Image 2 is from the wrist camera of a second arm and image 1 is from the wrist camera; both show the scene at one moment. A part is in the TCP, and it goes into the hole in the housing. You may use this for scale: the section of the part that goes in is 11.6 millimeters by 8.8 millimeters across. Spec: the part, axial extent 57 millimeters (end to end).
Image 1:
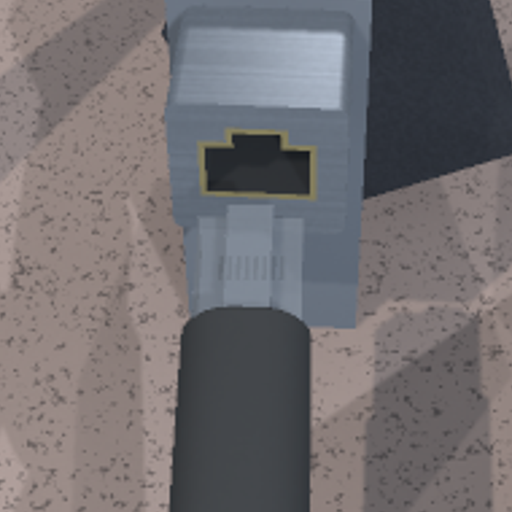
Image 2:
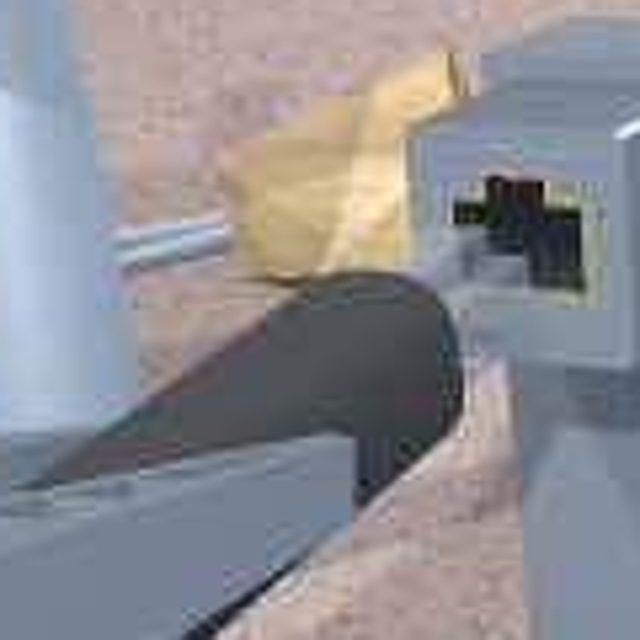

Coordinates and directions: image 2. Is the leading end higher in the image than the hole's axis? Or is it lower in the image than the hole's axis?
Lower
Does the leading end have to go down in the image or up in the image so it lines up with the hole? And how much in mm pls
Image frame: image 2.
1 mm up
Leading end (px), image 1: (251, 234)
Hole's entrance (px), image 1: (257, 170)
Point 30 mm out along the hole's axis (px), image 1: (235, 373)
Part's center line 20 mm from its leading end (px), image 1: (245, 382)
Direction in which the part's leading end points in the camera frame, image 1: [0.02, -0.82, 0.57]
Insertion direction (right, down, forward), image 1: [0.07, -0.78, 0.63]
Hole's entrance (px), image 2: (519, 246)
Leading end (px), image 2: (469, 290)
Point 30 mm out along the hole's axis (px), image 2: (334, 345)
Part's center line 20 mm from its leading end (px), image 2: (356, 378)
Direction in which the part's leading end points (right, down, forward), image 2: [0.37, -0.48, 0.79]
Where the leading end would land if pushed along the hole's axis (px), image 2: (520, 262)
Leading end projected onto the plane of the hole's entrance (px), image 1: (257, 179)
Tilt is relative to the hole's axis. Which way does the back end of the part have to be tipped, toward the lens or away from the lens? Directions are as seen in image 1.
Toward the lens
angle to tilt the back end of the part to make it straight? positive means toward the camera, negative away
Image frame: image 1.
+4°
